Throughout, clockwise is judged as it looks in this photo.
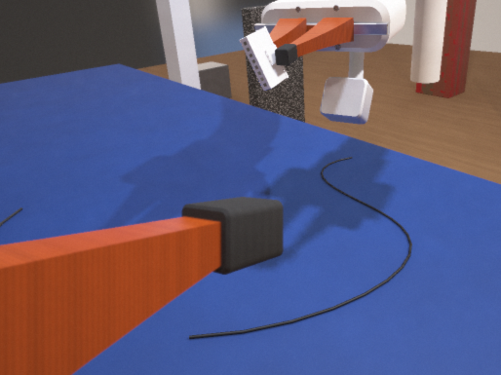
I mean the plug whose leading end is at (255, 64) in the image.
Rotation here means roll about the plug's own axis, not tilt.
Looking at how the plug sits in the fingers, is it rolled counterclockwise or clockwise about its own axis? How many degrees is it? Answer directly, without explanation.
22° counterclockwise
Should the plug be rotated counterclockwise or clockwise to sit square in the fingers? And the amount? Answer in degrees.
22° clockwise
